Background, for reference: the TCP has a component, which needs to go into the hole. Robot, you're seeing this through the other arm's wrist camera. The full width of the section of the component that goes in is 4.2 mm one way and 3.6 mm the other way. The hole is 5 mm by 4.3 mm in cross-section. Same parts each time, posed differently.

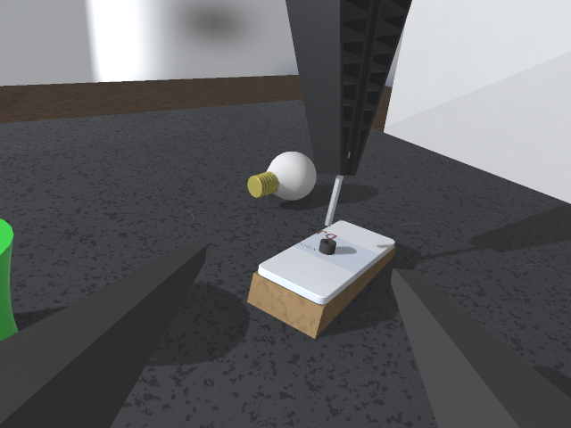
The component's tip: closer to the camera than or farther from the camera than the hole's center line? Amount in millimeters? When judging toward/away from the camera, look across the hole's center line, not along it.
1.3 mm farther
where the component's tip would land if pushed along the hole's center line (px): (324, 240)

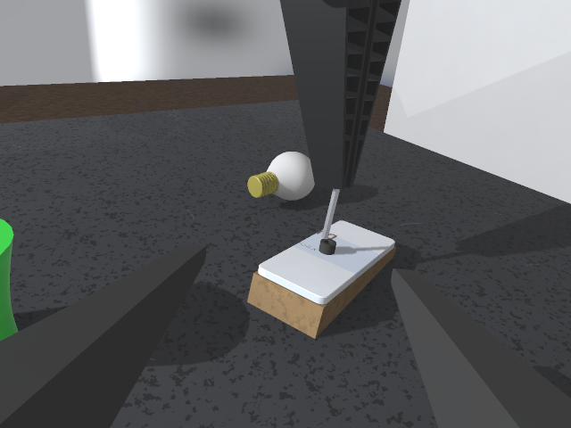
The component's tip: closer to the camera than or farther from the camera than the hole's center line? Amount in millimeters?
1.5 mm closer
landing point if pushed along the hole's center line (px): (323, 242)
